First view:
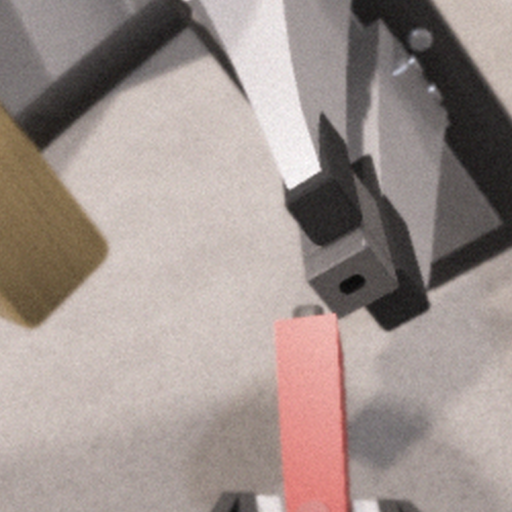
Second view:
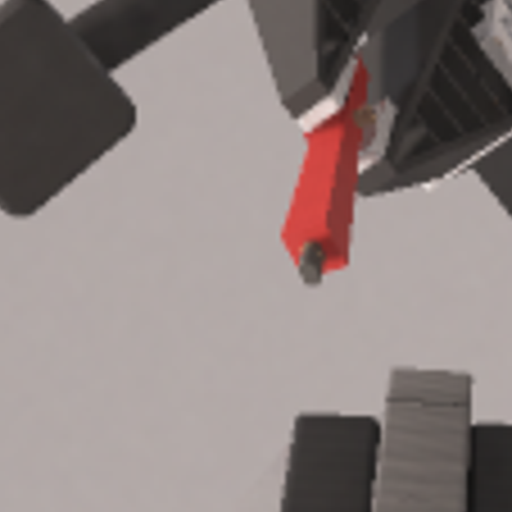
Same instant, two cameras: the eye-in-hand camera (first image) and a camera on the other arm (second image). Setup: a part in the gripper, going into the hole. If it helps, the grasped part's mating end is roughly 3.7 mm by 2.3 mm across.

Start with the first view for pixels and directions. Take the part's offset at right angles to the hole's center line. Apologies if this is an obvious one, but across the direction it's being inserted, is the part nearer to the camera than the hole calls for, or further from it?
nearer

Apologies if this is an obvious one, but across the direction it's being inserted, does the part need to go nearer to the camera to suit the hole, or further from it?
further

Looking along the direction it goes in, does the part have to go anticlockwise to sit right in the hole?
Yes

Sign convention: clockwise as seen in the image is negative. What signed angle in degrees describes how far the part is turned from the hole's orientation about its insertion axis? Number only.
-24

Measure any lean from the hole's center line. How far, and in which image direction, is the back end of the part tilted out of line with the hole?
3° to the left

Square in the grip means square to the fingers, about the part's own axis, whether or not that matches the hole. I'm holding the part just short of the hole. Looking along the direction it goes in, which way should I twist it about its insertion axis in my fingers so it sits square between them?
Clockwise

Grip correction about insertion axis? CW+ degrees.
+17°

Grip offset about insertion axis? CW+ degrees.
-17°

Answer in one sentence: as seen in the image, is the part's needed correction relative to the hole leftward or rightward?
Its needed correction is rightward.

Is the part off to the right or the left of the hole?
It's off to the left.

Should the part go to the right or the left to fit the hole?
It should go to the right.

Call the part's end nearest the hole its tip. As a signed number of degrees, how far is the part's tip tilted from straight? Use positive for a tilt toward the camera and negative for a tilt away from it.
+2°

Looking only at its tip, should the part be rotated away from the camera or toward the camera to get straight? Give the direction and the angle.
Away from the camera, 2°

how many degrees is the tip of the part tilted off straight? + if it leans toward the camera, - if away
+2°
